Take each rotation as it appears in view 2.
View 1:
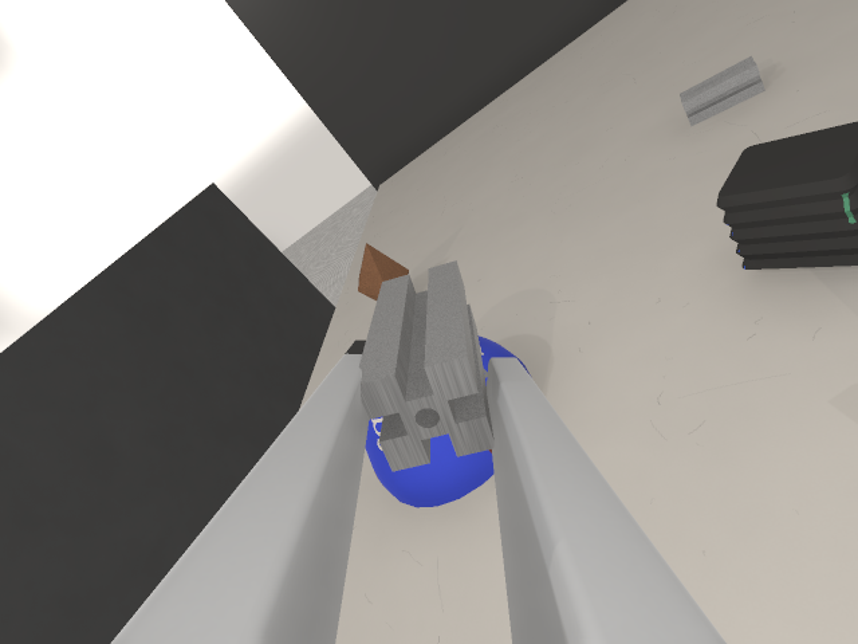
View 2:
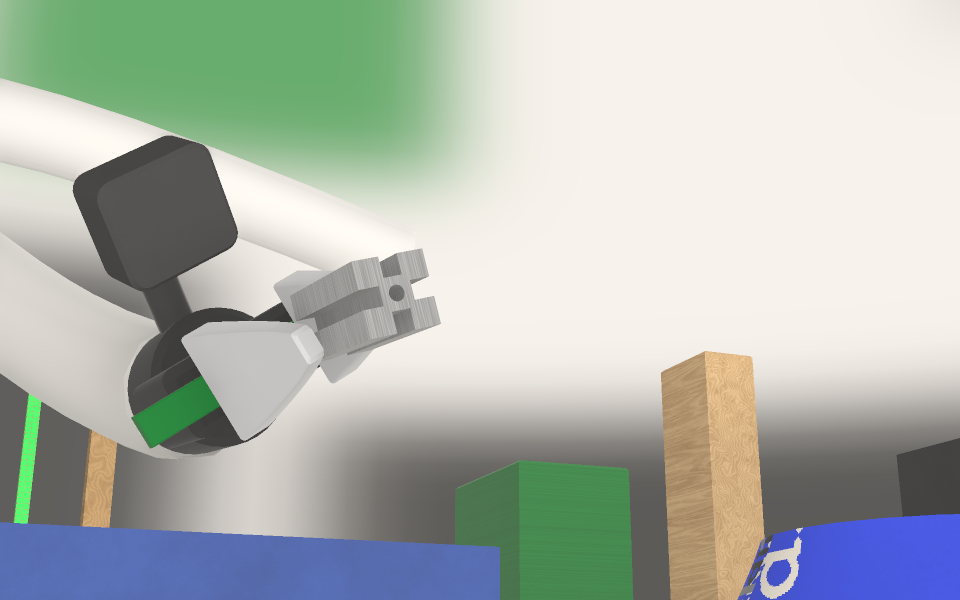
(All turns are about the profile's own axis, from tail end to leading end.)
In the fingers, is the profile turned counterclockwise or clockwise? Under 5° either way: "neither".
clockwise

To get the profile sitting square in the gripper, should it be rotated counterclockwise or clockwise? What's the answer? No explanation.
counterclockwise
